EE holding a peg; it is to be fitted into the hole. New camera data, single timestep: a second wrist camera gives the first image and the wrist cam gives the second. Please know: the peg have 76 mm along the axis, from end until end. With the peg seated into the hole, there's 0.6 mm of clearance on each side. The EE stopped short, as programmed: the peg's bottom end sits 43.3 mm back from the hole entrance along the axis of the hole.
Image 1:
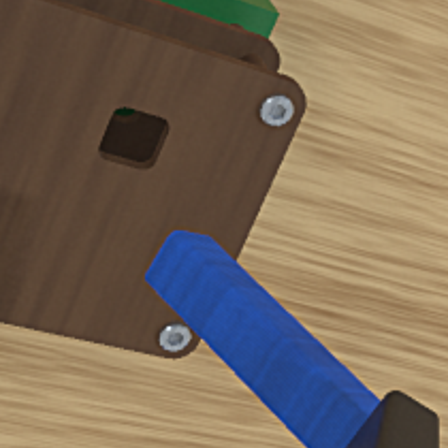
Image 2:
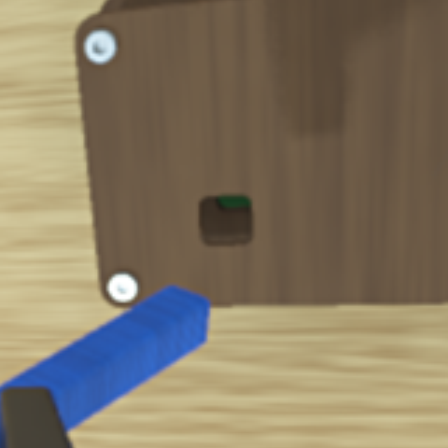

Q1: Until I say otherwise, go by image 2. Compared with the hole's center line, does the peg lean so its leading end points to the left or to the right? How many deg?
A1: right, 23°
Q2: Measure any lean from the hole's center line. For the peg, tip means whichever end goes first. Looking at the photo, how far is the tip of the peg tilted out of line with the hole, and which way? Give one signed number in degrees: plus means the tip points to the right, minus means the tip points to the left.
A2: 23°
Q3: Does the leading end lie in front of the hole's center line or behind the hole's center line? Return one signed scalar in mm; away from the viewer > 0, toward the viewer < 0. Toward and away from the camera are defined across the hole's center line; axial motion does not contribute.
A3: +0.7
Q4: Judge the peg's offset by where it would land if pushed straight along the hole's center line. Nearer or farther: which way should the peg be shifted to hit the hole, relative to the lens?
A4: Nearer
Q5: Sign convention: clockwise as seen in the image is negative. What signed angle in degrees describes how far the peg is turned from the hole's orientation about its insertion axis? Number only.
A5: -9
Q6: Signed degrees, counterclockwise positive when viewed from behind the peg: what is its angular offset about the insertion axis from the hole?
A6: -9
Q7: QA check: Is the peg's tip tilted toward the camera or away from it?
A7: The tip is tilted 11° toward the camera.
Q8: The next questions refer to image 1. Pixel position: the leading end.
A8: (178, 259)
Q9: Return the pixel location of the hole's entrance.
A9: (134, 138)
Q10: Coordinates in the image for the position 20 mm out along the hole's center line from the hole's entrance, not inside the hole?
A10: (152, 191)
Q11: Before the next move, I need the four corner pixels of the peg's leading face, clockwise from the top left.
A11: (172, 228), (215, 237), (184, 288), (141, 281)
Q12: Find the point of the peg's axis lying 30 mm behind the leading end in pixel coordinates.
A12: (303, 383)
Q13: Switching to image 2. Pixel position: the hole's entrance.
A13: (225, 220)
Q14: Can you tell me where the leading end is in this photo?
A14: (186, 315)
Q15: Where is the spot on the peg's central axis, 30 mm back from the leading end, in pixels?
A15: (71, 385)
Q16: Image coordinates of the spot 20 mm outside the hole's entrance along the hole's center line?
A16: (208, 259)
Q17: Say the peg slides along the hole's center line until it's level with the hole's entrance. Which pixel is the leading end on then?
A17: (226, 224)
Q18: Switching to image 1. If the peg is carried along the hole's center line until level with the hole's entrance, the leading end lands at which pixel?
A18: (135, 134)
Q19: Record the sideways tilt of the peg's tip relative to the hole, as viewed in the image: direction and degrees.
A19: Left, 20°
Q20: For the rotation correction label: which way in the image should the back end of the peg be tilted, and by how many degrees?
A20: Left, 20°
